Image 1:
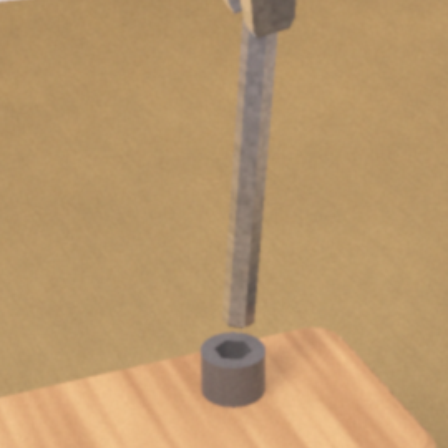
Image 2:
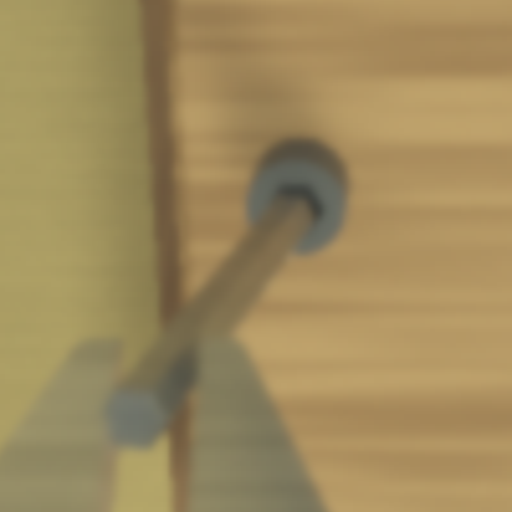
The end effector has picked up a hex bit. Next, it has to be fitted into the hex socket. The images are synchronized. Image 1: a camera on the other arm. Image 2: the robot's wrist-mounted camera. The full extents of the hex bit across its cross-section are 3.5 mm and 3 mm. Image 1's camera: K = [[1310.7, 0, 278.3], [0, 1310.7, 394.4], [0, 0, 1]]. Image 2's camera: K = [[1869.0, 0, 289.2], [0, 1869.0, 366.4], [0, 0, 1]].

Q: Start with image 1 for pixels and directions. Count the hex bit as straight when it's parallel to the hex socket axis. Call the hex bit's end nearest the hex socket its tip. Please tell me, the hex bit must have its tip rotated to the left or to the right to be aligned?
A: To the right.
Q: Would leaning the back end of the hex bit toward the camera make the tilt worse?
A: No
